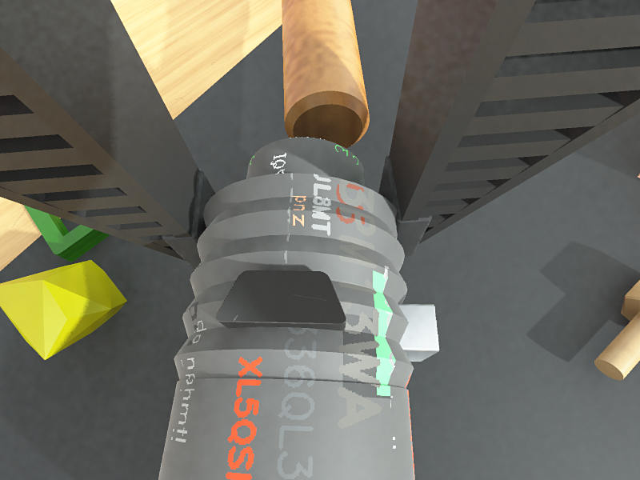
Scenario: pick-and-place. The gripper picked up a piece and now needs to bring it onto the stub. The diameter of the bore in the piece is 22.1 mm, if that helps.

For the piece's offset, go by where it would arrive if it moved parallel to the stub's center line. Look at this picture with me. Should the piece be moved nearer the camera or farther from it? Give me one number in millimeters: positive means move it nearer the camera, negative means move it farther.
+2.2 mm
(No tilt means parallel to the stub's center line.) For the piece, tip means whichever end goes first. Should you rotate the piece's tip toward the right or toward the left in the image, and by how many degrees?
Toward the left, 5°
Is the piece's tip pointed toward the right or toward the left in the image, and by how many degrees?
Toward the right, 5°
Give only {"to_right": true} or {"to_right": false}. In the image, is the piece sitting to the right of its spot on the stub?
{"to_right": false}
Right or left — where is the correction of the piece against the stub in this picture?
Right
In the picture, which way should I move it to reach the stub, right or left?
right
